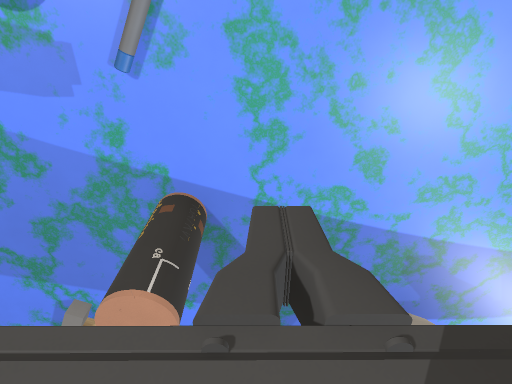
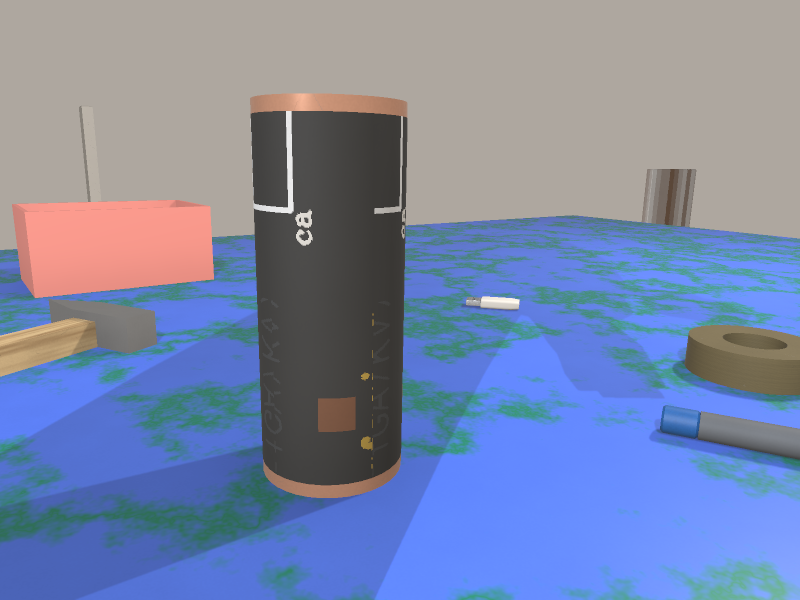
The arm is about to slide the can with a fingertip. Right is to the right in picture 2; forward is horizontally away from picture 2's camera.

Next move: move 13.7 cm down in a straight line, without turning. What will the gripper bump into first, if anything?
Nothing
